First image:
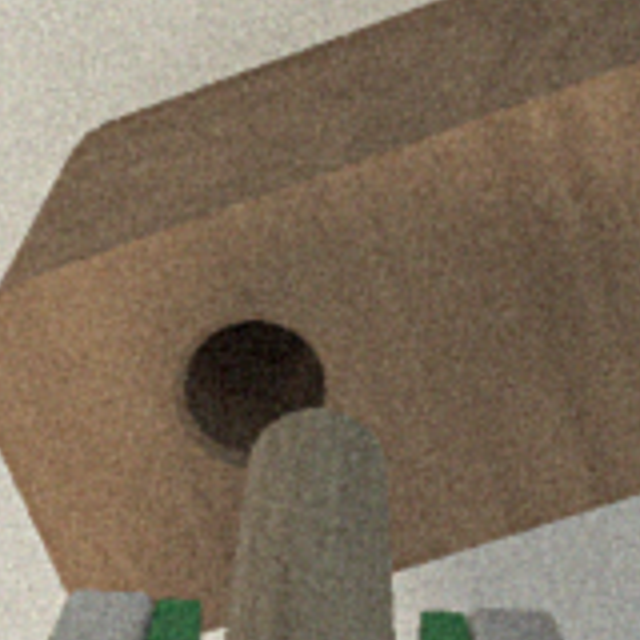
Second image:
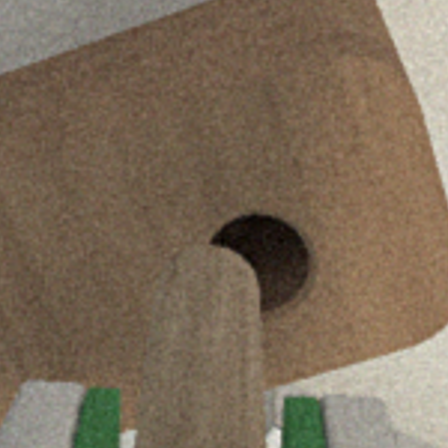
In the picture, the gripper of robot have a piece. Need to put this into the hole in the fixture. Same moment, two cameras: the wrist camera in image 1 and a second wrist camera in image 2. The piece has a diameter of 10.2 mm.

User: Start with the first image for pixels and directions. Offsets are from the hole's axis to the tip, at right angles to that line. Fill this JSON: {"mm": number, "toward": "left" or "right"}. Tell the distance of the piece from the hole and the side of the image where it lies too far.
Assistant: {"mm": 4.9, "toward": "right"}
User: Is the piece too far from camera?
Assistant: Yes
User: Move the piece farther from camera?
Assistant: No
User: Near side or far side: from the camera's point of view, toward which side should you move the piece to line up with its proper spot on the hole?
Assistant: Near side
